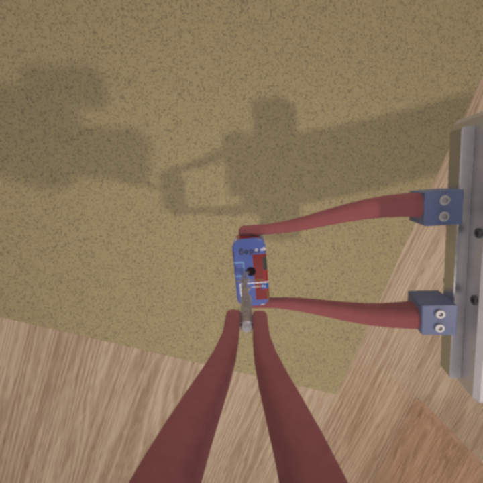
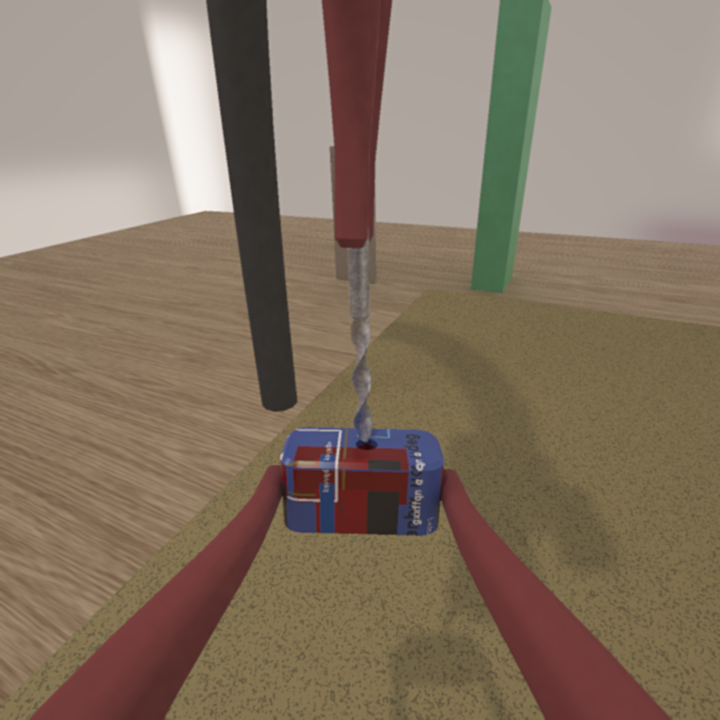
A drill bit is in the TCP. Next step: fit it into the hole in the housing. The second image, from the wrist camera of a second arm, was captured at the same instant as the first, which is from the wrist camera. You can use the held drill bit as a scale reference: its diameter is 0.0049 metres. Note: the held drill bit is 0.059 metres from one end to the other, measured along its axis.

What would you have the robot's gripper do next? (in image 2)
Swing the drill bit's tail end 2 degrees to the right, pivoting on its leading end. Shift the drill bit 1.0 mm to the right and 3.2 mm nearer to the camera. Then slide it straight in.
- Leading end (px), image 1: [245, 273]
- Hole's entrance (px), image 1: [250, 271]
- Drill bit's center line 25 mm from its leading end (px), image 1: [245, 291]
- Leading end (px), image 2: [363, 437]
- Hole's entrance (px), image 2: [366, 444]
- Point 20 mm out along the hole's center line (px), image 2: [368, 370]
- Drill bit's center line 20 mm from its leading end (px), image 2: [361, 366]
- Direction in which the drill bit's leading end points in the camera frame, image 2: [0.03, 0.94, 0.35]
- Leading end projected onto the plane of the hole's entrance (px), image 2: [363, 438]
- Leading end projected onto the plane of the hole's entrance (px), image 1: [245, 273]

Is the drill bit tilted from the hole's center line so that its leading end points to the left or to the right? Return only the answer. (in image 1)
Left
